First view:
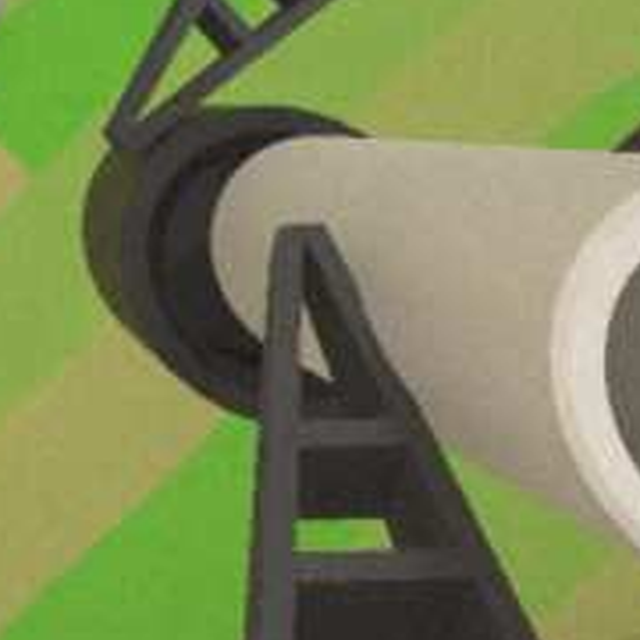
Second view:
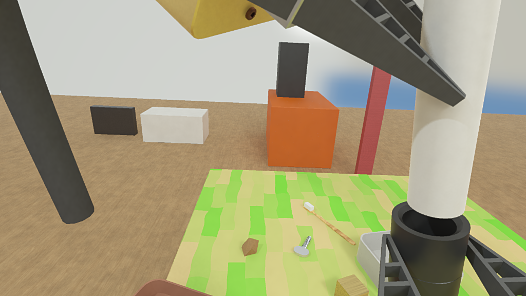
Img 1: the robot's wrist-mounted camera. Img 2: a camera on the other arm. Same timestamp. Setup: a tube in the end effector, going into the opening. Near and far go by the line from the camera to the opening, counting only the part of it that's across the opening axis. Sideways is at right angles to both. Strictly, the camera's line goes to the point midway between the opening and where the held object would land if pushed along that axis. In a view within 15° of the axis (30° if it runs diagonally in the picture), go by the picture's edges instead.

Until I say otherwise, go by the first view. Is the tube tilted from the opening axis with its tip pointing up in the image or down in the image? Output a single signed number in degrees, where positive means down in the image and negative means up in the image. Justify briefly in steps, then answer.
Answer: Tip at [330, 251]
50 mm back along its center line: [518, 307]
If it were straight, that would be at [506, 309]
The difference has a component of 1.8 px up in the image
At about 16.97 px/mm, that's 1.8 / 16.97 = 0.1 mm
Its rear end leans asin(0.1 / 50) = 0° that way
=> 0
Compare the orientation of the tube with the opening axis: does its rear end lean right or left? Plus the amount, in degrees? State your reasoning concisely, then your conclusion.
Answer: Tip at [330, 251]
50 mm back along its center line: [518, 307]
If it were straight, that would be at [506, 309]
The difference has a component of 12.4 px right
At about 17.48 px/mm, that's 12.4 / 17.48 = 0.7 mm
Its rear end leans asin(0.7 / 50) = 1° that way, so its tip points left
=> Right, 1°
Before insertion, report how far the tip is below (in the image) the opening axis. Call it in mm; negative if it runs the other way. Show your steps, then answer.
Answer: Tip at [330, 251], opening at [281, 263]
Gap along the axis ≈ 9.0 mm
Pushed straight in, it lands at [308, 244]
Its miss has a component of 19.2 px up in the image
Scale that way ≈ 11.48 px/mm
Offset = 19.2 / 11.48 = 1.7 mm
=> -1.7
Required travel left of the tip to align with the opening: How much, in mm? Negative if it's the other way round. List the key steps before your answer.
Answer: Tip at [330, 251], opening at [281, 263]
Gap along the axis ≈ 9.0 mm
Pushed straight in, it lands at [308, 244]
Its miss has a component of 28.8 px right
Scale that way ≈ 11.68 px/mm
Offset = 28.8 / 11.68 = 2.5 mm
=> 2.5
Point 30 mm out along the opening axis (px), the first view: [358, 293]
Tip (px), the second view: [434, 203]
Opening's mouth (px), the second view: [428, 218]
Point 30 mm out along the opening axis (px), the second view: [436, 151]
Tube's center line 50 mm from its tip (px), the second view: [450, 75]
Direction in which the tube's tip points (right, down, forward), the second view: [0.11, 0.93, 0.36]
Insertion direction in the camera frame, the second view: [0.11, 0.93, 0.35]
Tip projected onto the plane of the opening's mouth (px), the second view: [432, 222]
